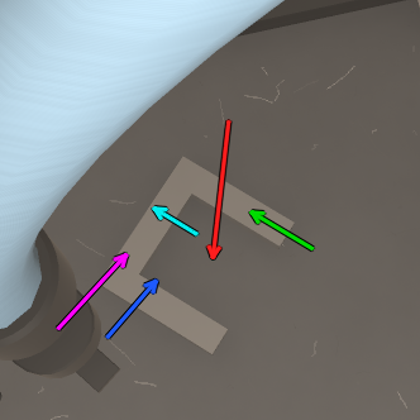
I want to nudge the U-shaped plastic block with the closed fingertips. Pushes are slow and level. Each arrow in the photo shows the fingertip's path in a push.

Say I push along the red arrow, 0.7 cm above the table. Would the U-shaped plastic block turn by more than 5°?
Yes.
